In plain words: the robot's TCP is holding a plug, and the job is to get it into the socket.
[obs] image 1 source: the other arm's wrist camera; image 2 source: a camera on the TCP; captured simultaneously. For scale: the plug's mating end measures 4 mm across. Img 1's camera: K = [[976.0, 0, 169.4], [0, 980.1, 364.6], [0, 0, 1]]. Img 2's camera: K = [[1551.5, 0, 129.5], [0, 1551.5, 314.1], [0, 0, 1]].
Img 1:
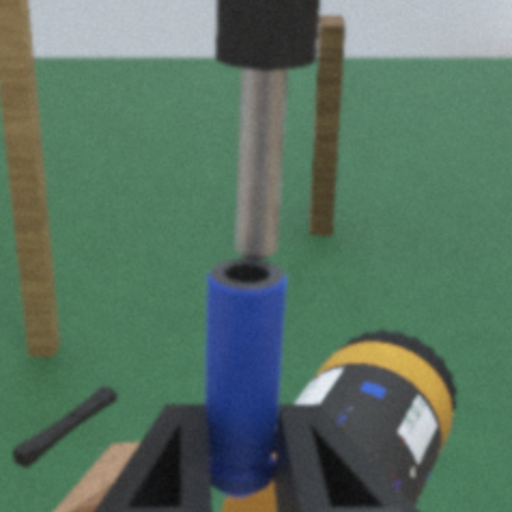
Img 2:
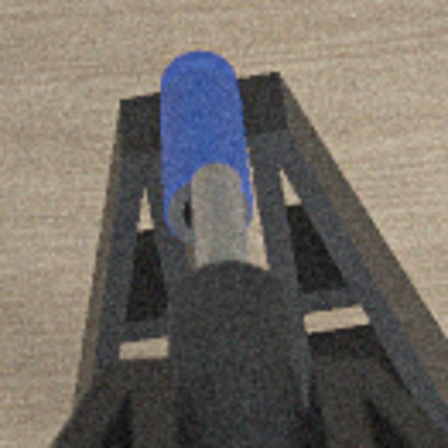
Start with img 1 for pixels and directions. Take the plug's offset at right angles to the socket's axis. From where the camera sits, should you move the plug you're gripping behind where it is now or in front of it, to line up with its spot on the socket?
In front
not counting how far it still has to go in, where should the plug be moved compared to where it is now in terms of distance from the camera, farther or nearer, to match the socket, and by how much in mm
nearer, 3.3 mm
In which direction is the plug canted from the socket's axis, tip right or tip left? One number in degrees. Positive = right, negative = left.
0
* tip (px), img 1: (255, 253)
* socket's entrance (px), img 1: (247, 273)
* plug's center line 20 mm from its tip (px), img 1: (266, 33)
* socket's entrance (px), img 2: (209, 212)
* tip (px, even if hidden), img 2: (215, 181)
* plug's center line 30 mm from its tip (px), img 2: (237, 419)
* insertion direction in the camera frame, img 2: [0.00, -0.58, 0.82]
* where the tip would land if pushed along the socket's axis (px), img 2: (215, 177)
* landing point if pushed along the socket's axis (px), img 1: (255, 259)
